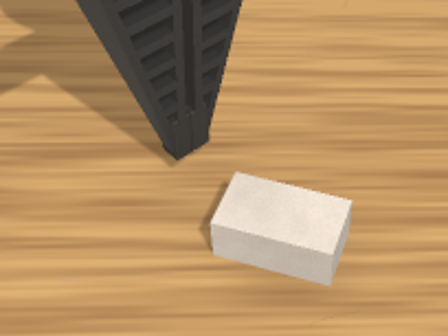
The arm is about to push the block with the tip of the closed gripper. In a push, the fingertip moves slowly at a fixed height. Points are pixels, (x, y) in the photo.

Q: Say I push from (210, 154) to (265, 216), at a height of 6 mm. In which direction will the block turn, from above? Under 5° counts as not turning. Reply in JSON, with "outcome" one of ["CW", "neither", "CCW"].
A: {"outcome": "CCW"}
